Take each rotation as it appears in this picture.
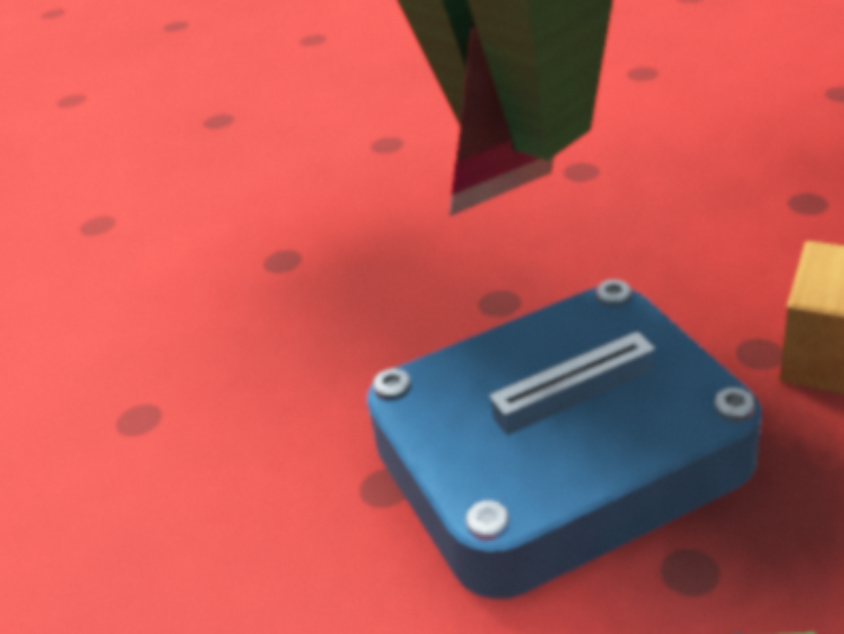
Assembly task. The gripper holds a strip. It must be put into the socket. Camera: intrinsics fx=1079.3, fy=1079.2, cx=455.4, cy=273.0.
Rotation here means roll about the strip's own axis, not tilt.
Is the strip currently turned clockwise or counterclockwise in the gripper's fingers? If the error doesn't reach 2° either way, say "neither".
neither
